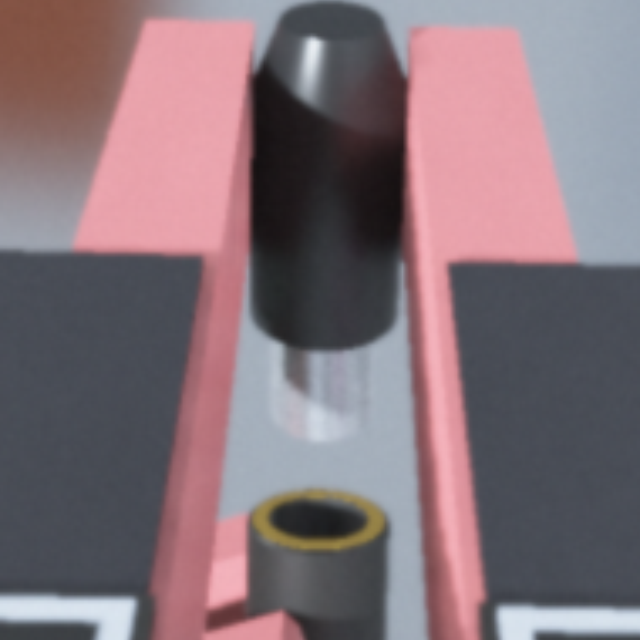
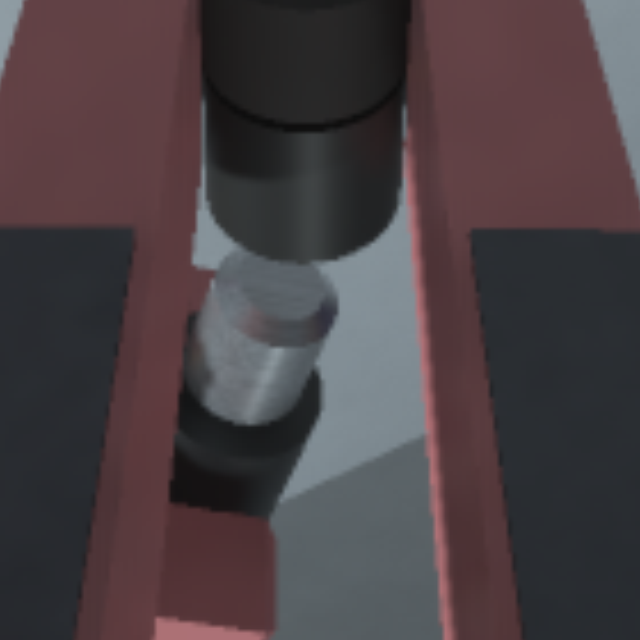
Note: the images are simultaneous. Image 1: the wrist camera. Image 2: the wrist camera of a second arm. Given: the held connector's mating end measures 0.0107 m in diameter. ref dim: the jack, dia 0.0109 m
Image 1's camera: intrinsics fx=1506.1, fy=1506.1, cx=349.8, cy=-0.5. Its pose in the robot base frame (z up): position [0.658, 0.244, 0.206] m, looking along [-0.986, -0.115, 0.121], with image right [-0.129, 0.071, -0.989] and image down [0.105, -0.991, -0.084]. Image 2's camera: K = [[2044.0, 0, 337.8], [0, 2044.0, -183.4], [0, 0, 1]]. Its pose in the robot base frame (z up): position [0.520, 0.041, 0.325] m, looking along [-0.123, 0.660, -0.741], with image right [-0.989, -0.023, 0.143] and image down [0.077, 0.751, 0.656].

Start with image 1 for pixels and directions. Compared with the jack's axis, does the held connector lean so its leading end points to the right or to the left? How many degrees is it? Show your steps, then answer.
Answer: Leading end at [321, 420]
30 mm back along its center line: [328, 169]
If it were straight, that would be at [328, 141]
The difference has a component of 0.0 px to the right
At about 9.94 px/mm, that's 0.0 / 9.94 = 0.0 mm
Its back end leans asin(0.0 / 30) = 0° that way
Answer: 0 degrees
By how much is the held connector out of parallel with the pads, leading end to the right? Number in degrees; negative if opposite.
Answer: 0
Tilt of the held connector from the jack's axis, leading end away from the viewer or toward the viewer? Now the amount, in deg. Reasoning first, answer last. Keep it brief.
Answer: If it were straight, the held connector would be seen about 68° from end-on
It's seen about 52° from end-on
Its back end leans 68 - 52 = 16° toward the viewer, so its leading end points away from the viewer
Answer: 16 degrees away
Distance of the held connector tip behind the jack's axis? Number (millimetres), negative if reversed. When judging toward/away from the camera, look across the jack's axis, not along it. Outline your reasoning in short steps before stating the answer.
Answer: Image 1: leading end at [321, 420], jack at [318, 518]
Image 2: leading end at [281, 282], jack at [303, 189]
Let g be the gap along the axis, d the offset away from image 1's camera, and s the offset to the right in image 1
s ≈ 0.0 mm
In image 1 it looks 9.7 mm out along the axis: 0.9 g + 0.43 d = 9.7
In image 2 it looks -1.7 mm across the axis (right is positive): 1.0 d = -1.7
Solving: g = 11.6 mm, d = -1.7 mm
Answer: -1.7
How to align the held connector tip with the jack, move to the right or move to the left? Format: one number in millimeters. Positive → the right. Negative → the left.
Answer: 0.0
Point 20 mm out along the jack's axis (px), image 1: [323, 337]
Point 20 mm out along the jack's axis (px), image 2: [301, 345]
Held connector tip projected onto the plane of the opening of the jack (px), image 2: [281, 189]
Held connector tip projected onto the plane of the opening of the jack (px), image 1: [318, 525]
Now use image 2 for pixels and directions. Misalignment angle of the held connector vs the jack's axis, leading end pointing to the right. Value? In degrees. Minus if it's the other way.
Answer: +16
